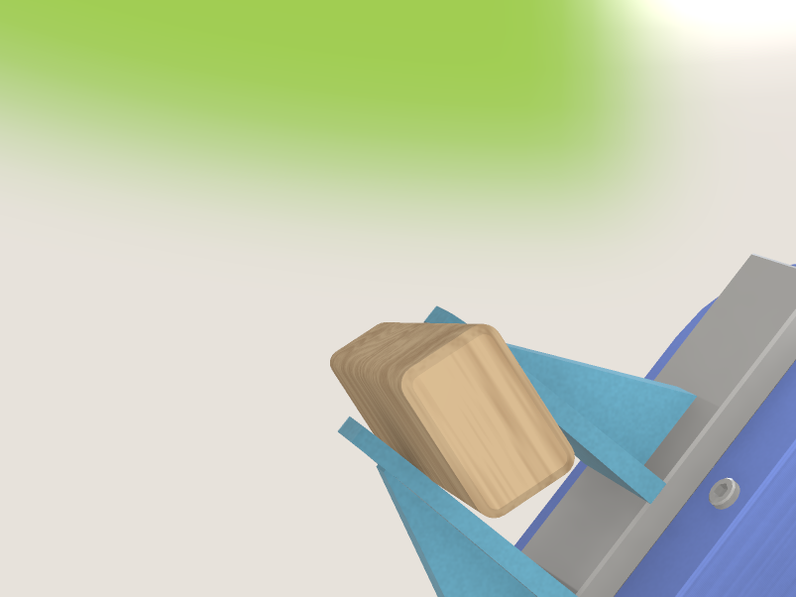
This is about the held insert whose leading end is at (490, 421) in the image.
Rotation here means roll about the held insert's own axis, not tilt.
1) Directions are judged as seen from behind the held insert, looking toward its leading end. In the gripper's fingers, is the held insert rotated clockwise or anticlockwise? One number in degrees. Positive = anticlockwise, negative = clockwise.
19
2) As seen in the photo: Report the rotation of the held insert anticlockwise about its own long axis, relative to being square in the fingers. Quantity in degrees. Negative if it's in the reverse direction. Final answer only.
-19
